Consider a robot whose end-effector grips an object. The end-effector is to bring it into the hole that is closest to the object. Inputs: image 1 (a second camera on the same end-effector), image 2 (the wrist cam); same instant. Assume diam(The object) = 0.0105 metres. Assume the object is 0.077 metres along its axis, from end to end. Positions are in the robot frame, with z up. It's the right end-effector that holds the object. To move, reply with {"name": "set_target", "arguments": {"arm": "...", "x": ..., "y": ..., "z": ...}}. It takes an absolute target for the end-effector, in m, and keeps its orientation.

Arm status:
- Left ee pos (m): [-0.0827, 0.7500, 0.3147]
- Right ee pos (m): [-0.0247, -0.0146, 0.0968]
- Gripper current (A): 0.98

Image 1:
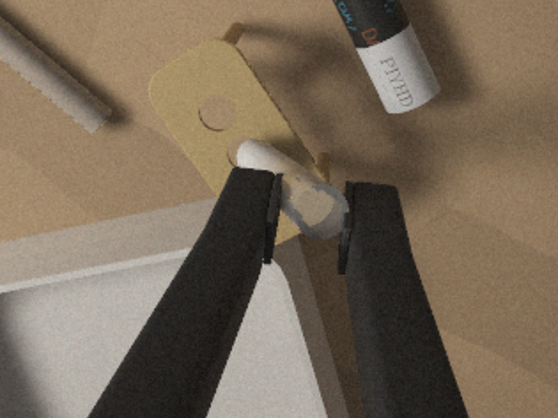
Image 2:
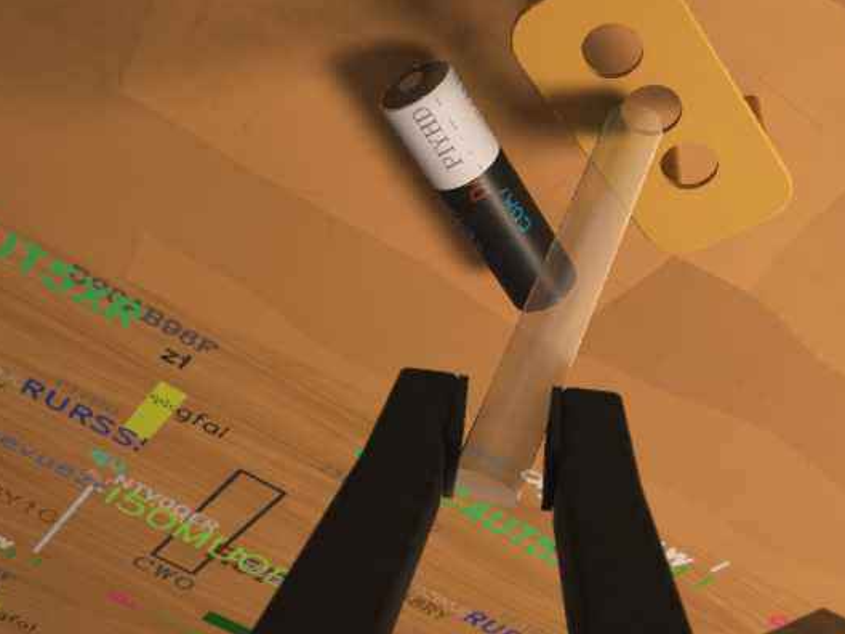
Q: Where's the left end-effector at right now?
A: [-0.0827, 0.7500, 0.3147]

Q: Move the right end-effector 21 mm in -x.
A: {"name": "set_target", "arguments": {"arm": "right", "x": -0.0457, "y": -0.0146, "z": 0.0968}}

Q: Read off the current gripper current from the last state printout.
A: 0.98 A
